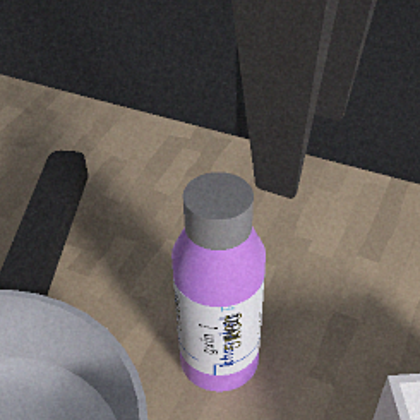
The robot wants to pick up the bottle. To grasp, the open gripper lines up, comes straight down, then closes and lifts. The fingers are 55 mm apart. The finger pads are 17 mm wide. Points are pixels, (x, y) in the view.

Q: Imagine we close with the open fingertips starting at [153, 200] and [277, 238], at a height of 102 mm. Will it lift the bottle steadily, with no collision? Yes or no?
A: Yes
